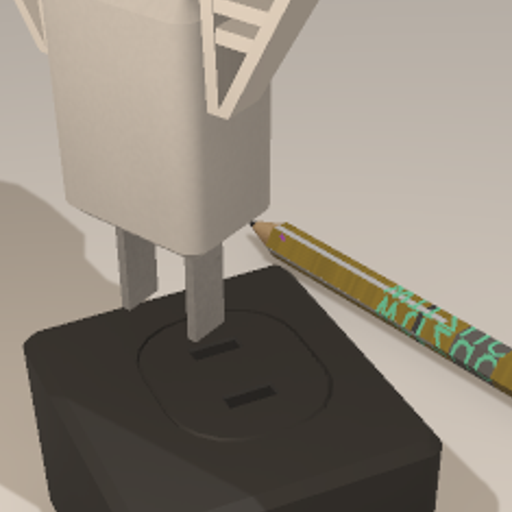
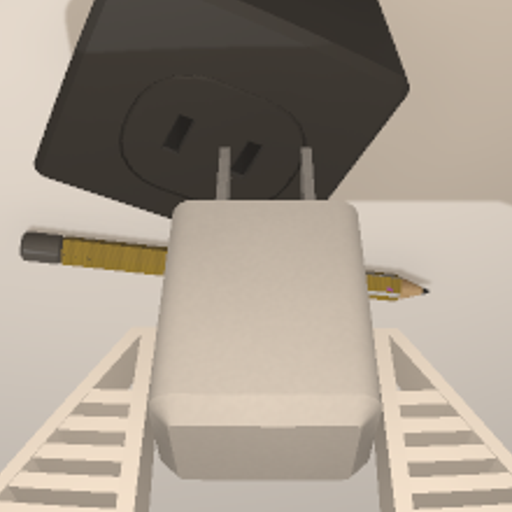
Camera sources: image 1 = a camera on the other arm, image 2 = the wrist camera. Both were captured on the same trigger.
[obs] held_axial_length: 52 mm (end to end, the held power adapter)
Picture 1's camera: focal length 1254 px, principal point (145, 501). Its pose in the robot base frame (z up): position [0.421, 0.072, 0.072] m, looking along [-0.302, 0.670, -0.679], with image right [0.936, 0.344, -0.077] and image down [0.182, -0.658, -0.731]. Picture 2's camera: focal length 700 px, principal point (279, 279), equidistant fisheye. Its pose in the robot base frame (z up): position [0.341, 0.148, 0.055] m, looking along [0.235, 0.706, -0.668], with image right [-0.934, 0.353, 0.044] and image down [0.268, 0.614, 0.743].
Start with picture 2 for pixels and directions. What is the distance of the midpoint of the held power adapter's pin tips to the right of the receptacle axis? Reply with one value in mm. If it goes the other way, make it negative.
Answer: 8.7

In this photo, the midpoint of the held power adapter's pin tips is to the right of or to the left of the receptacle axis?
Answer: right

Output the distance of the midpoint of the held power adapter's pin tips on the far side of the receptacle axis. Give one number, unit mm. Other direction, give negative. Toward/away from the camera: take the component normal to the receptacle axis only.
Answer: -2.8

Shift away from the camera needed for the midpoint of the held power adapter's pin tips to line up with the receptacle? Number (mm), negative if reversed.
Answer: 2.8

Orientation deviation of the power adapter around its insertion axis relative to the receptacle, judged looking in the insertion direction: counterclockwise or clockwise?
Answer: counterclockwise

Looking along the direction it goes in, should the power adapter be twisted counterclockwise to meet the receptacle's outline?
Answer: No.

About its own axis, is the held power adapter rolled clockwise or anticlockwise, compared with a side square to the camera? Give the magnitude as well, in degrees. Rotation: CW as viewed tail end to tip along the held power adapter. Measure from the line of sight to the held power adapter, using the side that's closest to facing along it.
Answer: 0.0°

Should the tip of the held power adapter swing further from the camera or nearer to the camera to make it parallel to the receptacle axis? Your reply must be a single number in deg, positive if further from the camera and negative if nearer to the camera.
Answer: -0.7

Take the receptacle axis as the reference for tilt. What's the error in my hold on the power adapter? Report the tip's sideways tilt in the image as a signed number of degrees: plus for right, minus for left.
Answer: 2.0°

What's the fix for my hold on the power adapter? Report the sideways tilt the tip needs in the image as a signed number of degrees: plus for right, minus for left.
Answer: -2.0°
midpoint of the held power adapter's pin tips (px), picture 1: (172, 316)
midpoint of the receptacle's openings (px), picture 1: (232, 370)
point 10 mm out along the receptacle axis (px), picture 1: (230, 314)
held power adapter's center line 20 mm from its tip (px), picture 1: (166, 195)
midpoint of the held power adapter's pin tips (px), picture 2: (265, 162)
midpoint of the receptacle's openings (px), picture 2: (212, 147)
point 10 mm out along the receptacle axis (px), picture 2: (210, 185)
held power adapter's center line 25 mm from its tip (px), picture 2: (265, 277)
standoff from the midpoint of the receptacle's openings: 7.7 mm
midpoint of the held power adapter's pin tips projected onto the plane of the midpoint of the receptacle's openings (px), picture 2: (264, 133)
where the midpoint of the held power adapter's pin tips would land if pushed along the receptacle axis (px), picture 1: (176, 358)

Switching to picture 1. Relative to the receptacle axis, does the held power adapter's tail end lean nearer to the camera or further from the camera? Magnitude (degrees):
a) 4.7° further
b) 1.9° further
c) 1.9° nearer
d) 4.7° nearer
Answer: c

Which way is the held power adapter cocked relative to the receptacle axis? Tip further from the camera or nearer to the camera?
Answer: further

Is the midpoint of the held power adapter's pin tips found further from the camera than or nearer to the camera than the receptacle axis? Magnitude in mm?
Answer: 3.9 mm further

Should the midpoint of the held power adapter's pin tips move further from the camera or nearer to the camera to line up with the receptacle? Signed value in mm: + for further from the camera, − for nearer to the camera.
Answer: -3.9
